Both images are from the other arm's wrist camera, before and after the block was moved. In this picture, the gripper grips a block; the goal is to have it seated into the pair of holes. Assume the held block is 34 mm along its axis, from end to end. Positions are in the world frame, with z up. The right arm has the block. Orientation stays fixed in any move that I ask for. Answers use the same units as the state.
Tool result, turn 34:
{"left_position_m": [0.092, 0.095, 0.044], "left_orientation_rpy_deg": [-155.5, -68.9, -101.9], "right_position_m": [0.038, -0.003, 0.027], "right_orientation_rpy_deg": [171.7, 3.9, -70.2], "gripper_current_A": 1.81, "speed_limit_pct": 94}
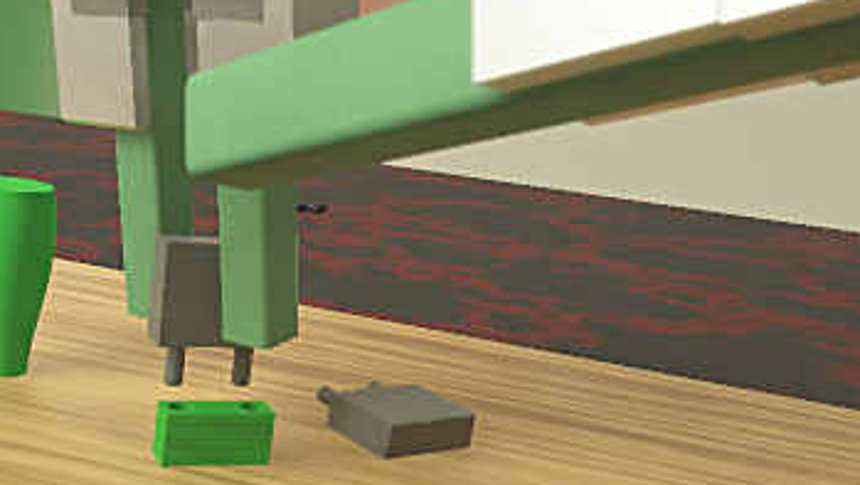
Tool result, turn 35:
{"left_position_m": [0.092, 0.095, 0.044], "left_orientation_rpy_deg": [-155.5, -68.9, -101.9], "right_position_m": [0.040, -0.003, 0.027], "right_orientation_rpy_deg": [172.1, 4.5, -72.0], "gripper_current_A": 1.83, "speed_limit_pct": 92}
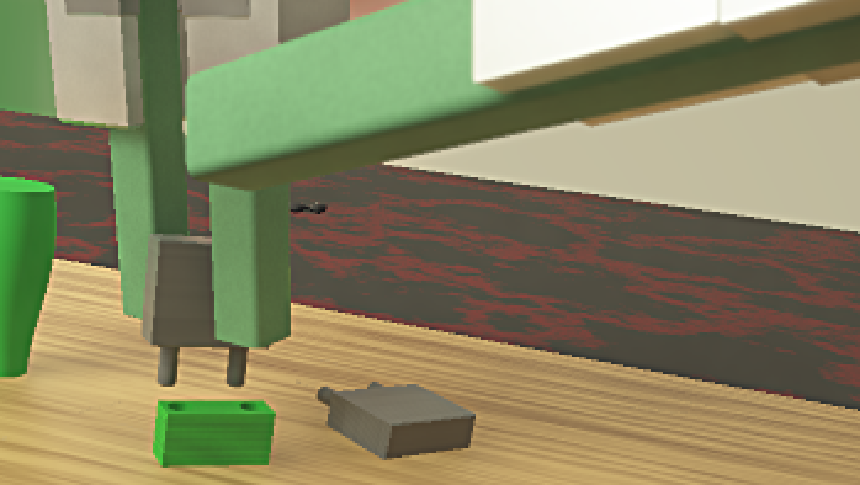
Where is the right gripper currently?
[0.040, -0.003, 0.027]

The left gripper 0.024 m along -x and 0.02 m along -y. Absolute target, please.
[0.068, 0.075, 0.044]
